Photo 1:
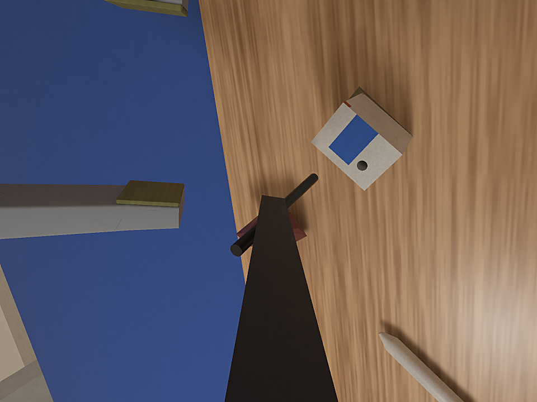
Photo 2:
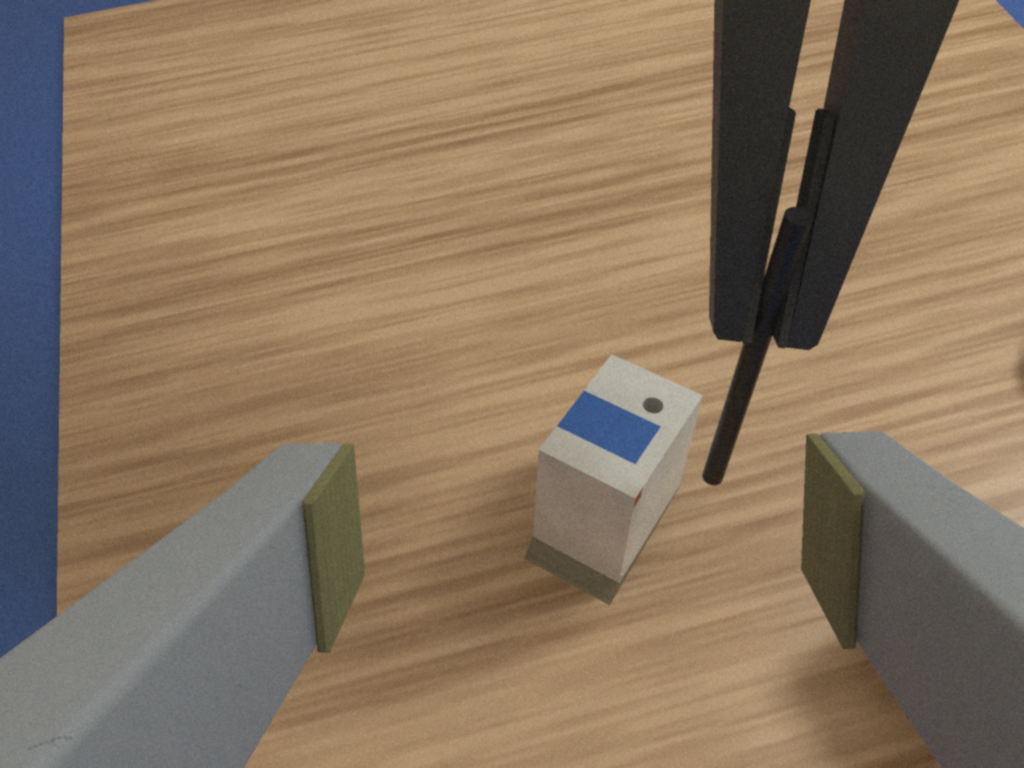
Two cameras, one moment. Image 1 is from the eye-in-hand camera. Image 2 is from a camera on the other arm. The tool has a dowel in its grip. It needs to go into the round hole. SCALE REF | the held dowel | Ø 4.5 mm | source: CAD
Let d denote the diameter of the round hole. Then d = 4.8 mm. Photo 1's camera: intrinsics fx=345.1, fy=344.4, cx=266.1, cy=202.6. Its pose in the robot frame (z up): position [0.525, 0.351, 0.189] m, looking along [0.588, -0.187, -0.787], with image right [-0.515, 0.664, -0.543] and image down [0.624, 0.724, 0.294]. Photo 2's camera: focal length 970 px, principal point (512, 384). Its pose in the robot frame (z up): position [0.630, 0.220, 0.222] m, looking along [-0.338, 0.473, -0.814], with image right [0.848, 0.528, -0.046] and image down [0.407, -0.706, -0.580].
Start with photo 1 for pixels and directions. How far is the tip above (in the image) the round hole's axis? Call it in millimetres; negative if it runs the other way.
-9

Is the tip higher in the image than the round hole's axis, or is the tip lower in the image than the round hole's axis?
lower

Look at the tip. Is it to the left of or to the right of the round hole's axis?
left

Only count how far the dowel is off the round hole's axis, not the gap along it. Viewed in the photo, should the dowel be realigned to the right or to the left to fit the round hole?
Right

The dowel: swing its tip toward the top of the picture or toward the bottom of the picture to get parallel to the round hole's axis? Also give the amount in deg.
1° down
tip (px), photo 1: (313, 177)
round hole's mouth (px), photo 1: (362, 165)
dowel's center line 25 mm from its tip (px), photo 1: (293, 197)
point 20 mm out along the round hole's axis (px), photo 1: (350, 179)
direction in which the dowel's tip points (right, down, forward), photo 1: [0.47, -0.39, 0.79]
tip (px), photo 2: (712, 476)
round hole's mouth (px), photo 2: (653, 405)
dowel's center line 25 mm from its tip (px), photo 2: (737, 401)
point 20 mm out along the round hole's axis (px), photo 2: (664, 345)
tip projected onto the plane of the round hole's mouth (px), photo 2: (711, 482)
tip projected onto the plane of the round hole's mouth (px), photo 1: (315, 176)

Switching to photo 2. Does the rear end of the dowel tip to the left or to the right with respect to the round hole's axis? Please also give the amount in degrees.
1° right
